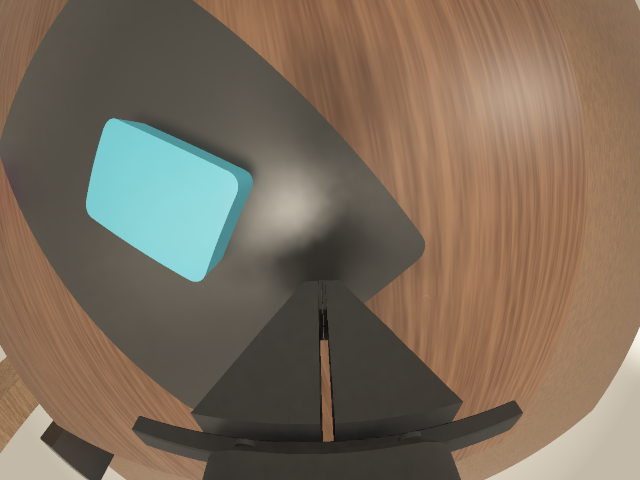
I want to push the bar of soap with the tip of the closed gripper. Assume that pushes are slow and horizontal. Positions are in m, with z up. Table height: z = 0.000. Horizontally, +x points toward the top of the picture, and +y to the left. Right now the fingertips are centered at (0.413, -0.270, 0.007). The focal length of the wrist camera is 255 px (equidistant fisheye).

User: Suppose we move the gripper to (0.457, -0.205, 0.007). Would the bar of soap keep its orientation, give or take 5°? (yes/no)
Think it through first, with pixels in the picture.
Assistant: The push goes from (322, 294) to (183, 207).
In the picture, it goes mostly left.
The center of mass is at (159, 193). Projected to the push's height, it's at (164, 192).
The push's line passes through the center of mass.
Pushing left, through the center of mass, slides it with almost no turn.
Answer: yes

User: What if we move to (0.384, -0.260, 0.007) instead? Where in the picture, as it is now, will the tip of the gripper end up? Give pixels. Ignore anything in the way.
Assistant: (302, 341)

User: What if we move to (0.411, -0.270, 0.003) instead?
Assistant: (322, 294)
